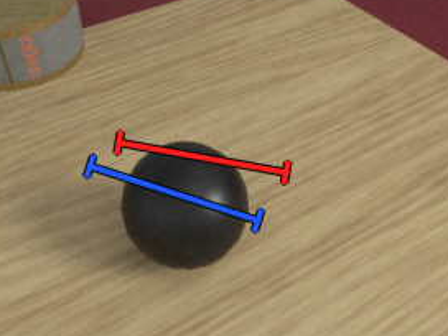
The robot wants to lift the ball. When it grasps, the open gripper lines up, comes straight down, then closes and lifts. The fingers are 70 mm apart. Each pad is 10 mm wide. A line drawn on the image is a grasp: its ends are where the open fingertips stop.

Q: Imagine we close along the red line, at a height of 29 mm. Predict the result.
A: It slips out as the fingers close.
